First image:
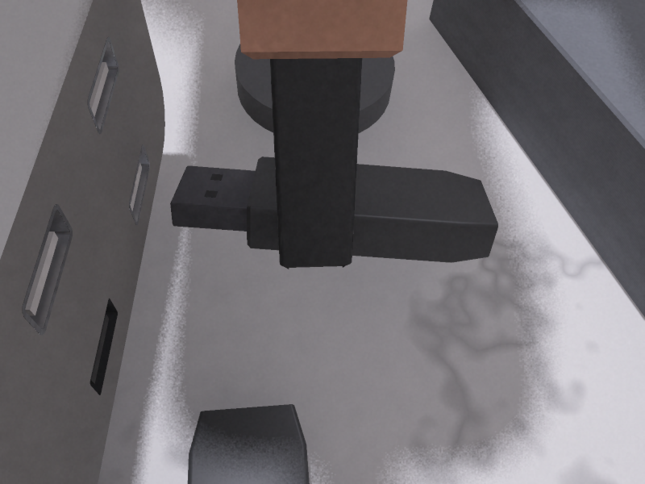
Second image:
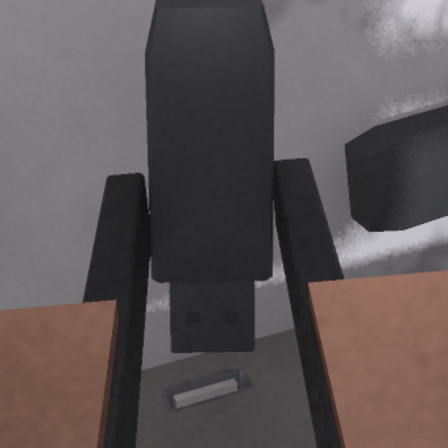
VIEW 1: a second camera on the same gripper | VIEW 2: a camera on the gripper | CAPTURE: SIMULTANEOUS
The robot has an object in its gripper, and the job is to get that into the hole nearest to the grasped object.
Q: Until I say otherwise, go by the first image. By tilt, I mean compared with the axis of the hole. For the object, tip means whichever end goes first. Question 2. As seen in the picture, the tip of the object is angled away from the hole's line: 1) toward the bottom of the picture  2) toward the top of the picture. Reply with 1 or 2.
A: 2
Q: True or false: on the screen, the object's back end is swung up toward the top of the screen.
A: False
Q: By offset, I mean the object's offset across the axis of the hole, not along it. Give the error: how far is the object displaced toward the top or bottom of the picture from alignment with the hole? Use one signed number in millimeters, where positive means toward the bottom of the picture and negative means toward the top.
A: +1.6 mm
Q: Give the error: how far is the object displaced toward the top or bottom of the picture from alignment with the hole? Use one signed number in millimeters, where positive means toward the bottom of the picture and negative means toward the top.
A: +1.6 mm
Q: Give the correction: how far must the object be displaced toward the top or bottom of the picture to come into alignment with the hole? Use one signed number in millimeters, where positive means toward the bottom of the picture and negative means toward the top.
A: -1.6 mm
